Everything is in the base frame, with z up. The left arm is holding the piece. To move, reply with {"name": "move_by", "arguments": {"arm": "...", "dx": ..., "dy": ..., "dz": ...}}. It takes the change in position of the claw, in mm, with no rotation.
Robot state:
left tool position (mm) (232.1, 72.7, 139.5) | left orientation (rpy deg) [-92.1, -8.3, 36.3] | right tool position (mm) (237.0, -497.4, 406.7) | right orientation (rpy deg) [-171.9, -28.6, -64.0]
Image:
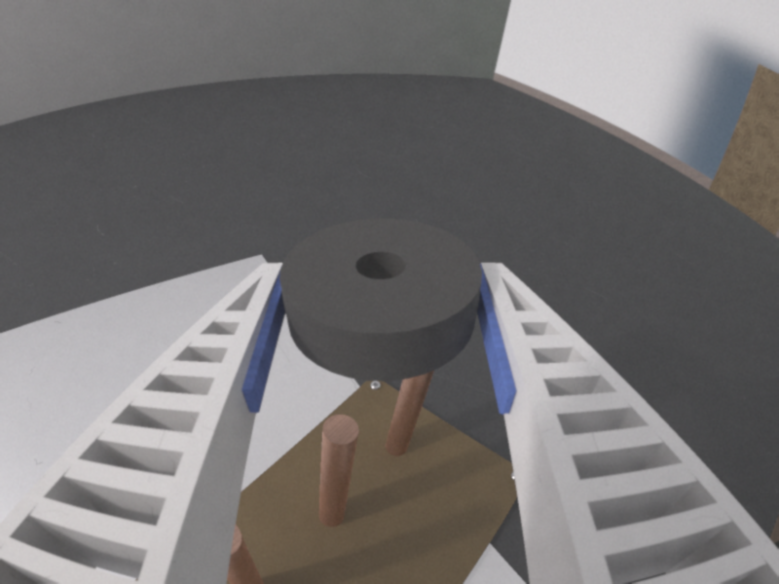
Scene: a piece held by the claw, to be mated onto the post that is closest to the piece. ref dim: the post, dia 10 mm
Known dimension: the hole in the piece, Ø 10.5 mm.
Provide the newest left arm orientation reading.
[-92.1, -8.3, 36.3]

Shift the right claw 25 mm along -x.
{"name": "move_by", "arguments": {"arm": "right", "dx": -25.0, "dy": 0.0, "dz": 0.0}}
